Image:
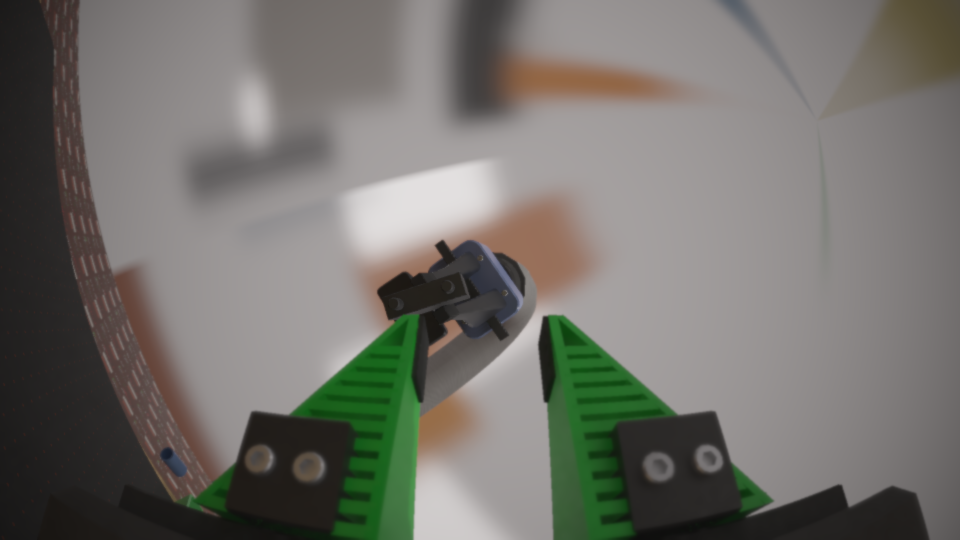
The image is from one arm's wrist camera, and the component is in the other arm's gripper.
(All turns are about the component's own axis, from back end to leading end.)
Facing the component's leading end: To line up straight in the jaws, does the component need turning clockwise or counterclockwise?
Counterclockwise

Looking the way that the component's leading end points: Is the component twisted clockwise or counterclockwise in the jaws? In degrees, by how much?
16.5 deg counterclockwise

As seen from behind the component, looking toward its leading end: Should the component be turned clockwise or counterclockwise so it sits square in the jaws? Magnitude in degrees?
16.5 deg clockwise
